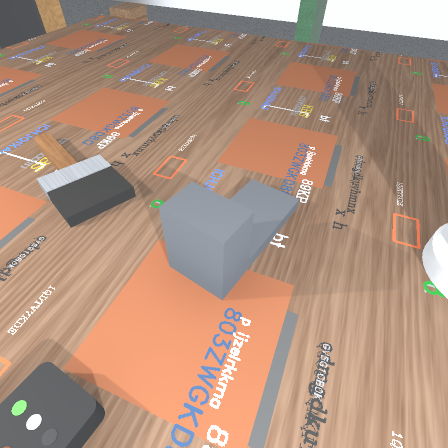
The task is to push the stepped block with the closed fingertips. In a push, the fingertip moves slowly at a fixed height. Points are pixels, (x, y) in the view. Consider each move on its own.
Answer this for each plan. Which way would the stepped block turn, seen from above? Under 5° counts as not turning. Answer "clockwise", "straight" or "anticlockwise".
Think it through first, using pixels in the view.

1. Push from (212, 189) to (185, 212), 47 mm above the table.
Center of mass: (223, 233)
Looking along the push, its line passes 22 mm right of the center of mass.
Pushing on the right turns it counterclockwise.
Answer: anticlockwise

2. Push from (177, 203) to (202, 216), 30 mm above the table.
Center of mass: (223, 233)
The line of the push goes through the center of mass.
That leaves almost no lever to turn it.
Answer: straight
